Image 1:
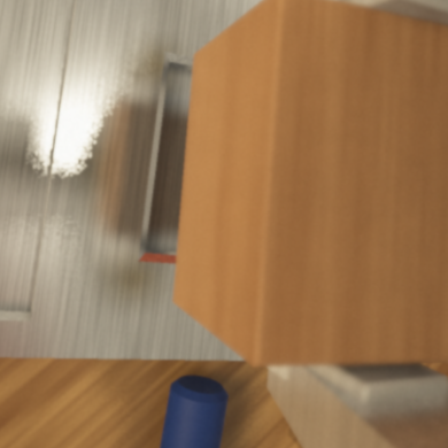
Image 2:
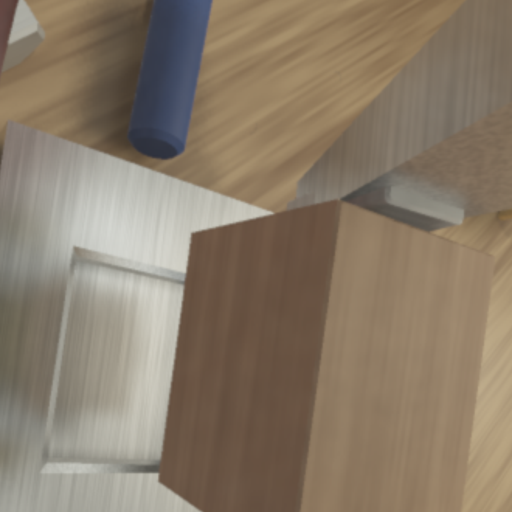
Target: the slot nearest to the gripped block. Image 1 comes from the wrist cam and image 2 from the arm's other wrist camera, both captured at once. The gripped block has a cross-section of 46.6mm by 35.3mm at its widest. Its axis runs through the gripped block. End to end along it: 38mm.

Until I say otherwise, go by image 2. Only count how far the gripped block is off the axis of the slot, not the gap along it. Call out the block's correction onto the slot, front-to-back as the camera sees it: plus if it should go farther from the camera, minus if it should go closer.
-6 mm
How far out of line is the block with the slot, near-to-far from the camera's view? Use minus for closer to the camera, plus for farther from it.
+6 mm
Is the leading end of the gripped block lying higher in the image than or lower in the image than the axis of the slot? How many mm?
4 mm higher
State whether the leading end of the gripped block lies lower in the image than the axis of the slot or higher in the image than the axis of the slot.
higher
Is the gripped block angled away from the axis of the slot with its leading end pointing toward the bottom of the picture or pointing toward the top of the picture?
up
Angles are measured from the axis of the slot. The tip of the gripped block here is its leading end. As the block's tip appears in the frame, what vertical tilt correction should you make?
Tip tilted down
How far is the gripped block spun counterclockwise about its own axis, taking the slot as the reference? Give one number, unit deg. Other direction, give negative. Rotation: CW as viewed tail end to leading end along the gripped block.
1.5
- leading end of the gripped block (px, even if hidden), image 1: (267, 183)
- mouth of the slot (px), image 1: (229, 165)
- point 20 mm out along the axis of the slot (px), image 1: (259, 166)
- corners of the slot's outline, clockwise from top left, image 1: (171, 60), (304, 85), (285, 264), (146, 254)
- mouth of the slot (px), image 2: (138, 368)
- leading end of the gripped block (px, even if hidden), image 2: (249, 365)
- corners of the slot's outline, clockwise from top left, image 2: (79, 255), (214, 286), (190, 466), (48, 464)
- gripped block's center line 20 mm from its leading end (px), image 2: (318, 378)
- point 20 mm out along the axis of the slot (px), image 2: (175, 373)
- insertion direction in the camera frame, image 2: [-0.52, -0.02, 0.85]
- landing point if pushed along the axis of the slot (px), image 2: (161, 356)
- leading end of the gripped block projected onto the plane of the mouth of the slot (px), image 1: (207, 176)
